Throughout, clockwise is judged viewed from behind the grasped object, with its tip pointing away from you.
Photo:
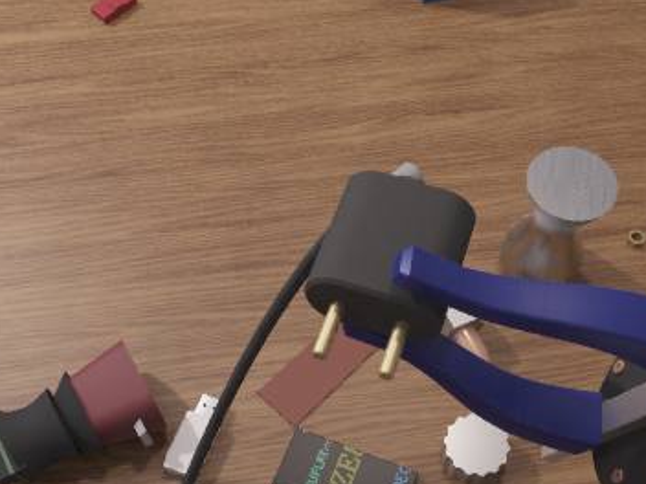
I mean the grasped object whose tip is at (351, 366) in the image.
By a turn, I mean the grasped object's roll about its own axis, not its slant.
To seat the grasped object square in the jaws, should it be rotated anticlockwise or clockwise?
Anticlockwise
